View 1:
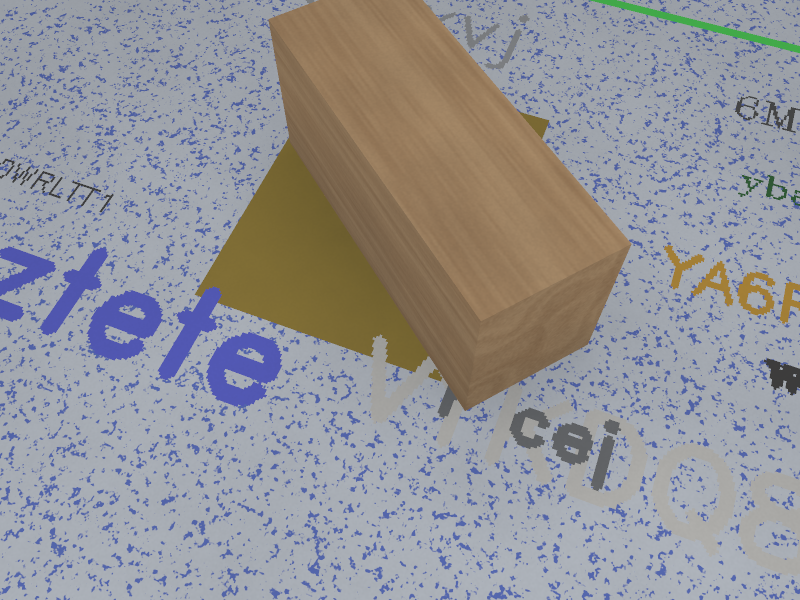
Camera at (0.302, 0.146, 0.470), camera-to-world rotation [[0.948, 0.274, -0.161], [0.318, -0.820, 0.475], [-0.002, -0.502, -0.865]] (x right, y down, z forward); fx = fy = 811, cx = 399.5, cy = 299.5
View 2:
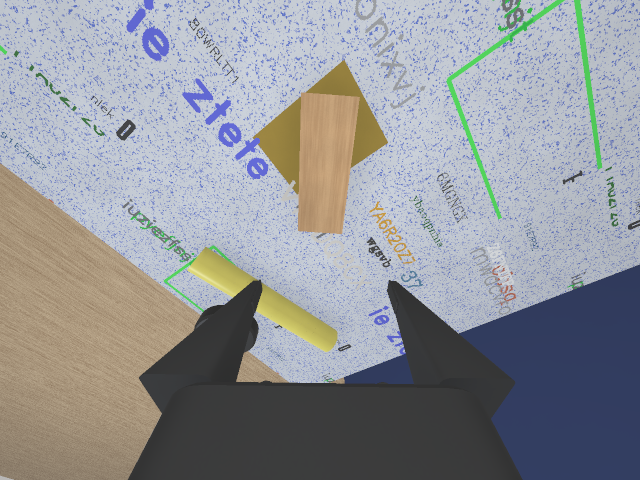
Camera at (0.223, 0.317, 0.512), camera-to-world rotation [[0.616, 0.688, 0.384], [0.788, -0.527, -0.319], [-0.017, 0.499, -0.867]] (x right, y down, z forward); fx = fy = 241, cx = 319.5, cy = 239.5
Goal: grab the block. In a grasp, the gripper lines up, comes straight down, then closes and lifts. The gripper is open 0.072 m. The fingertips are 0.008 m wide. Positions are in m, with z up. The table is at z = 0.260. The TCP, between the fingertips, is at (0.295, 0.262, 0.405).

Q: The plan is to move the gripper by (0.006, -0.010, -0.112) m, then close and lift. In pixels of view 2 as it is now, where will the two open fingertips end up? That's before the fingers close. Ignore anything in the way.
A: (284, 219) and (357, 219)

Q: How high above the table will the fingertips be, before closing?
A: 0.034 m

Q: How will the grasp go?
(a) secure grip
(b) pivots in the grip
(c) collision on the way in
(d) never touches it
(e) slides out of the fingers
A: a

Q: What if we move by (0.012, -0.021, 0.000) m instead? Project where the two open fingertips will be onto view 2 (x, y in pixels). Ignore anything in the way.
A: (250, 312) and (367, 313)

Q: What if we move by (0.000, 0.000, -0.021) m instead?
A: (269, 263) and (380, 264)

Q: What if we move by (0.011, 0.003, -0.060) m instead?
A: (290, 241) and (380, 242)

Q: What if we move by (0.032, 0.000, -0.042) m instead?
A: (303, 274) and (396, 275)
